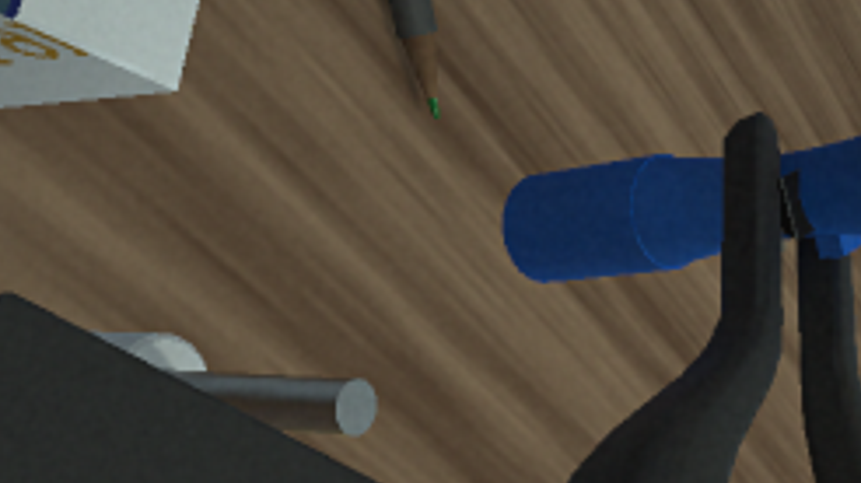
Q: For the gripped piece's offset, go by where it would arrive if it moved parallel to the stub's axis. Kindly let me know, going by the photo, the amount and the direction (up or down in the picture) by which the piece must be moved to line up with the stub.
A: Down, 16 mm

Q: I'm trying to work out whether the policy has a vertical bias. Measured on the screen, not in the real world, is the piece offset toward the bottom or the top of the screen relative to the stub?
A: Top

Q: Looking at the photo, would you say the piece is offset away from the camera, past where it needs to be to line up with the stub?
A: Yes

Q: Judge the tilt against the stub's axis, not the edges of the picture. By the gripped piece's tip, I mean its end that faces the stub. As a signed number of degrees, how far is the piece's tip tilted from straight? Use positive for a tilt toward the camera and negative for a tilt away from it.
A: -8°

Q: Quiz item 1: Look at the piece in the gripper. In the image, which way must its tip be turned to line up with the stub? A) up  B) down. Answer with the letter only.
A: A

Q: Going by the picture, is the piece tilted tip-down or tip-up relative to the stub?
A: tip-down
